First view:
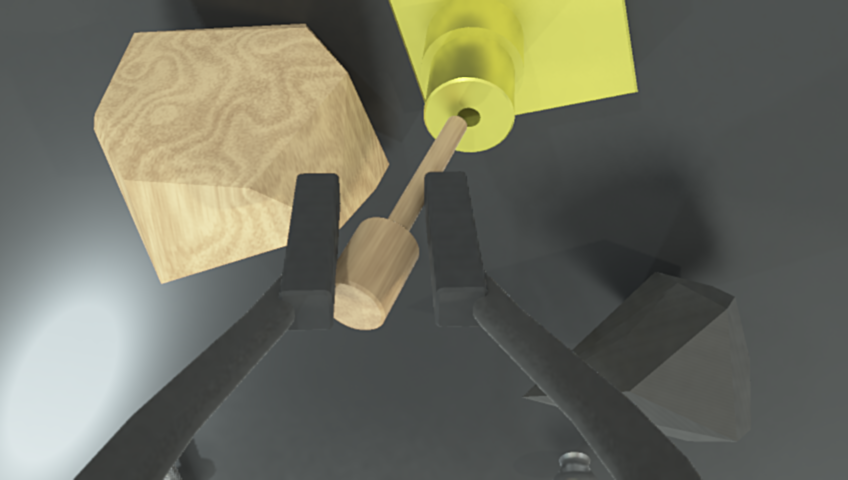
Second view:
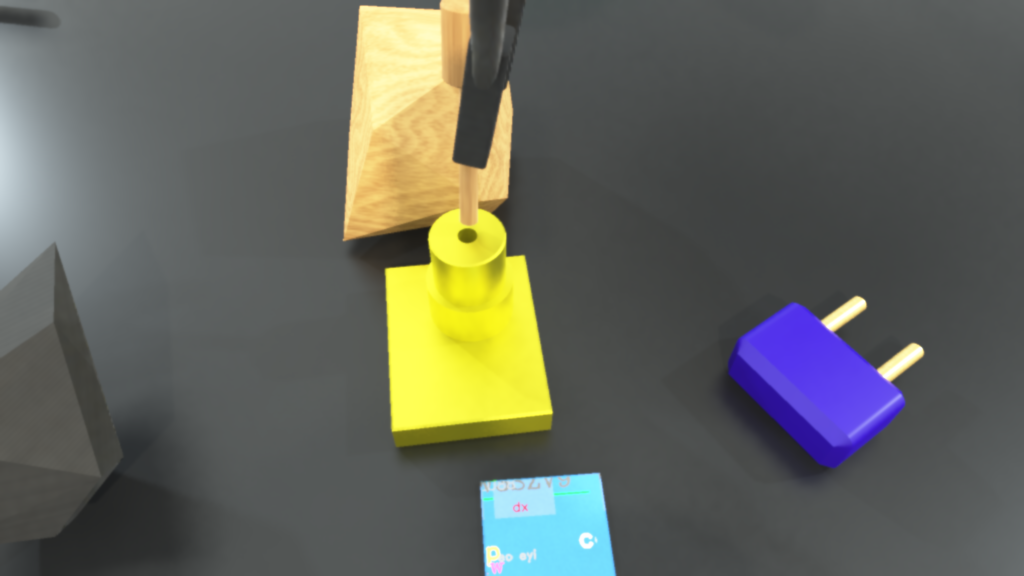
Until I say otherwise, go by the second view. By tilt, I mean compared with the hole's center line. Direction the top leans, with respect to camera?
Away from the camera.
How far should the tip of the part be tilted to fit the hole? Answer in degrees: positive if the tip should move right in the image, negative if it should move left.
+3°
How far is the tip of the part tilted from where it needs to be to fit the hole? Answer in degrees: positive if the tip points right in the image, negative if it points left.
-3°
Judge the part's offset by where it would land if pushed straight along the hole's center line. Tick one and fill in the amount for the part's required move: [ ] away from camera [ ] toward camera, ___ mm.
Toward camera, 2 mm
